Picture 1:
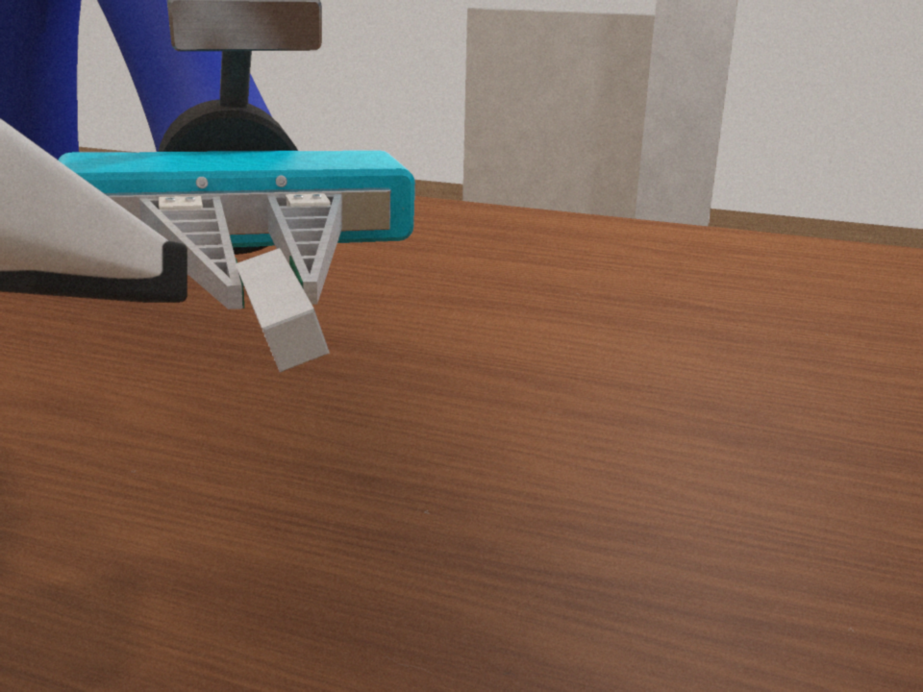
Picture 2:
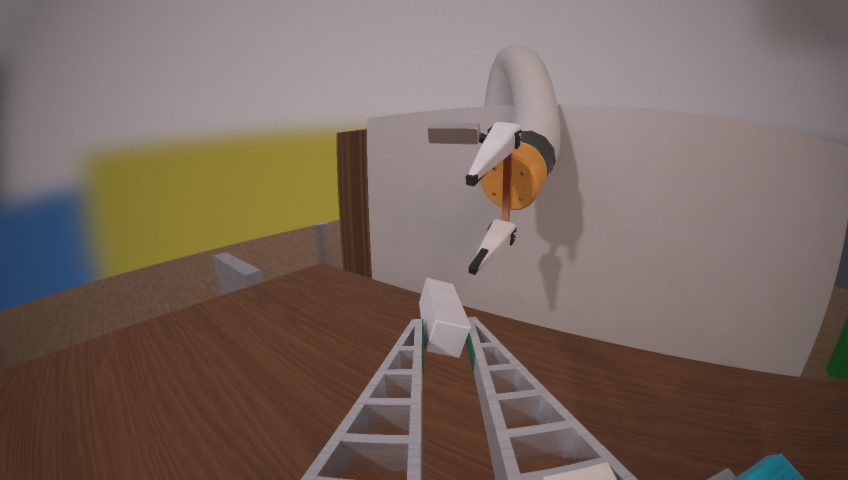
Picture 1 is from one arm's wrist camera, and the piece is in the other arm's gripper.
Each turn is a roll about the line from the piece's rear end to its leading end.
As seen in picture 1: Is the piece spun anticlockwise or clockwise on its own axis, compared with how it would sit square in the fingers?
anticlockwise

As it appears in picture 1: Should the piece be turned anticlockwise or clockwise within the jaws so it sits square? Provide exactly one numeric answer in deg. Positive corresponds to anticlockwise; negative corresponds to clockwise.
-18

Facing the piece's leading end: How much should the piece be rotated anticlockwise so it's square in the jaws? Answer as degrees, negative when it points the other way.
-18

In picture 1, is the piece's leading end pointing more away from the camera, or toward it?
toward
